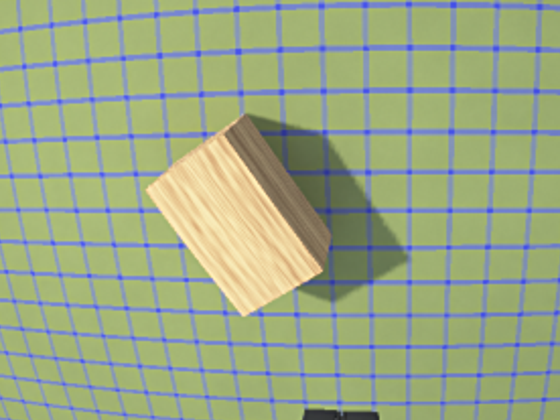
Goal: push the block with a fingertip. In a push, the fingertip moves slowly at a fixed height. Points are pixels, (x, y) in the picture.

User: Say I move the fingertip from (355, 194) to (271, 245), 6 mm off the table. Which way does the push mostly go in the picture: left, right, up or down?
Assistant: left

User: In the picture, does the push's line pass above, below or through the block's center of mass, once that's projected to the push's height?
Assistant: Below it

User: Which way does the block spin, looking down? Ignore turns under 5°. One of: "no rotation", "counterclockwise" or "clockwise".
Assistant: clockwise
